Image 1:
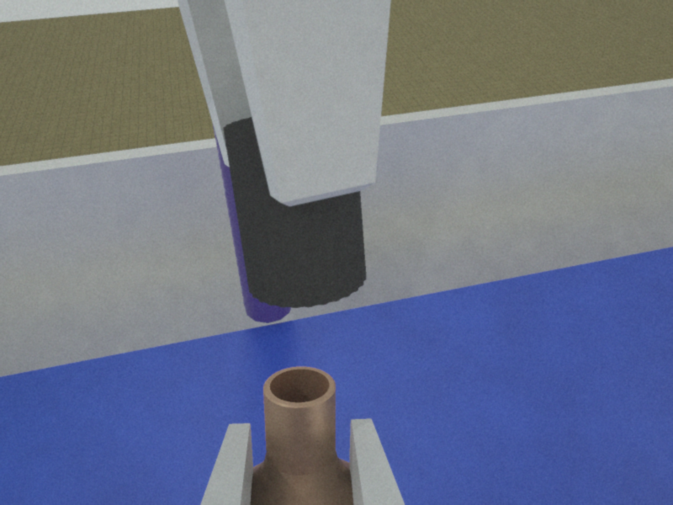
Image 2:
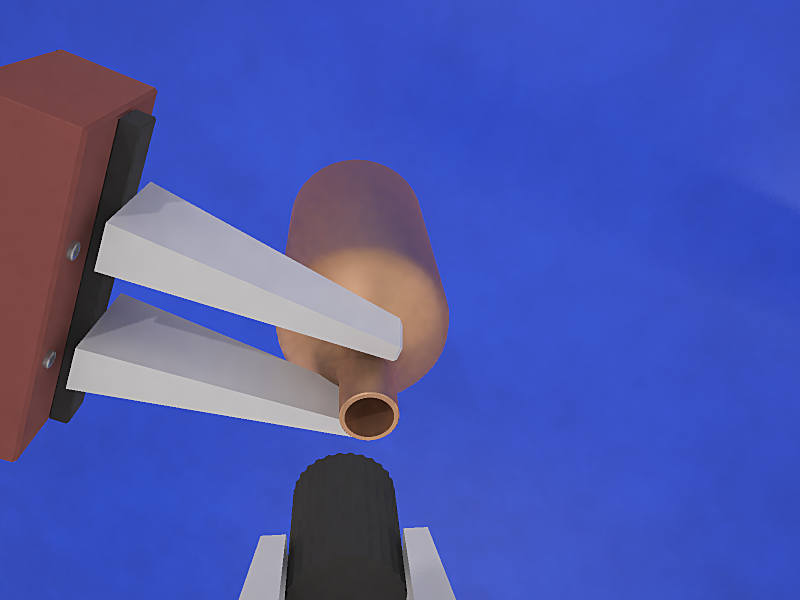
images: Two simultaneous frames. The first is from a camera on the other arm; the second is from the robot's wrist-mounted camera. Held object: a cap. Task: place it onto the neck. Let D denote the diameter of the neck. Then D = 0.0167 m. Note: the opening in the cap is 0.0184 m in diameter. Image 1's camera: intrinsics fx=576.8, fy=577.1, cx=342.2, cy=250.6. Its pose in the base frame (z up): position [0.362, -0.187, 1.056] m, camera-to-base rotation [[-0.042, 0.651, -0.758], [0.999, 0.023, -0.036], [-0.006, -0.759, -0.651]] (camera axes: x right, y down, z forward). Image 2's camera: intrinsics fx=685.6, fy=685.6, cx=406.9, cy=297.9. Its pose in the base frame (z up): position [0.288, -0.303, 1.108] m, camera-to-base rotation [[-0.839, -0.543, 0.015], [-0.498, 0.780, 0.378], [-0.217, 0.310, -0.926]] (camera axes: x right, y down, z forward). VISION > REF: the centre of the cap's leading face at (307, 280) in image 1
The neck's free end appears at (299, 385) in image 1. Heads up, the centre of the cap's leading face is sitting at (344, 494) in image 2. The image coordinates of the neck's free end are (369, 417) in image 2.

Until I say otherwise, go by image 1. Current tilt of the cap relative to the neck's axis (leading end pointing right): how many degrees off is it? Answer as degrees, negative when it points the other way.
5

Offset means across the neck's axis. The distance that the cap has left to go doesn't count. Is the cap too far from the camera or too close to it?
Too close to the camera, by 6.8 mm.

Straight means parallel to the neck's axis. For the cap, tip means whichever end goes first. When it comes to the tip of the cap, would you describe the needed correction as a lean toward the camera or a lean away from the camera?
Toward
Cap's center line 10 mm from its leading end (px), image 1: (302, 234)
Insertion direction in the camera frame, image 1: [-0.01, 0.94, 0.35]
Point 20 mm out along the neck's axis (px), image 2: (372, 468)
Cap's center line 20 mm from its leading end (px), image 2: (345, 556)
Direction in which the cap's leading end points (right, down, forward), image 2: [-0.10, -0.39, 0.91]
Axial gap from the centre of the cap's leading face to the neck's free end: 29.2 mm
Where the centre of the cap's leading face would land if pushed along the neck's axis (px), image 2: (343, 416)
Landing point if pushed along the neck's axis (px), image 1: (309, 402)
